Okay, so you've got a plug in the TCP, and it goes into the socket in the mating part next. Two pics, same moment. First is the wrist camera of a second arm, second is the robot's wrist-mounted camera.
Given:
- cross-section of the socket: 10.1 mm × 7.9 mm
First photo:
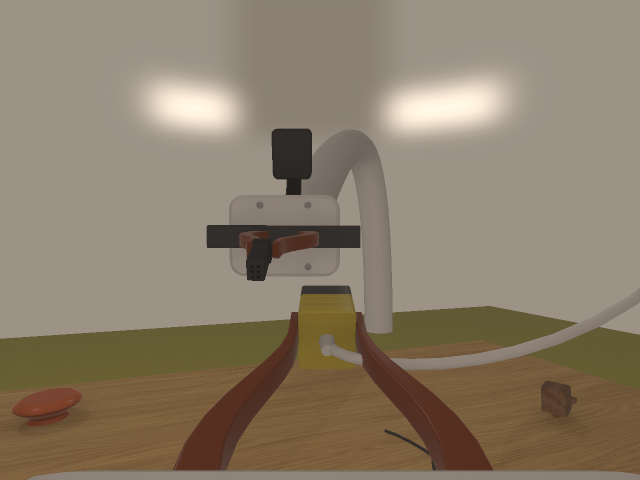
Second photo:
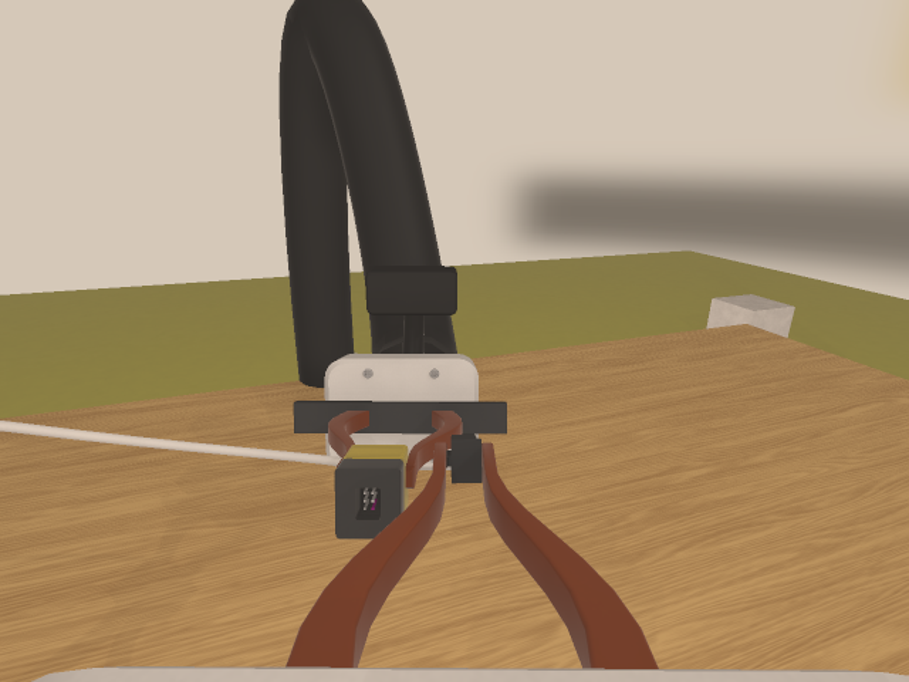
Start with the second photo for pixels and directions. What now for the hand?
Swing the plug's tail end 9° away from the camera, pivoting on its leading end. Move the plug 25 mm left and 22 mm away from the camera. Then slide it straight in.

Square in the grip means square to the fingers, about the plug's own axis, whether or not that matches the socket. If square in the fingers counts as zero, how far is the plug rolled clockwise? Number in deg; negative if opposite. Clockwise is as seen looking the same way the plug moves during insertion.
-1
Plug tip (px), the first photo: (255, 270)
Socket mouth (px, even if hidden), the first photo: (325, 310)
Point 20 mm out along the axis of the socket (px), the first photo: (325, 292)
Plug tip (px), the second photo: (463, 450)
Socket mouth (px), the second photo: (367, 504)
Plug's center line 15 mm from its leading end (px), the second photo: (465, 457)
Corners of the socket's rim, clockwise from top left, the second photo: (354, 488), (380, 488), (380, 520), (355, 520)
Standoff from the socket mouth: 1 mm
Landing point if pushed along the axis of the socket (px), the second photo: (463, 449)
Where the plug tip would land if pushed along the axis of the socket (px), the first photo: (254, 271)

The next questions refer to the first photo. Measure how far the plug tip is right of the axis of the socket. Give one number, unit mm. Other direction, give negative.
-32

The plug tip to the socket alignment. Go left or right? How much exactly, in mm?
Right, 32 mm
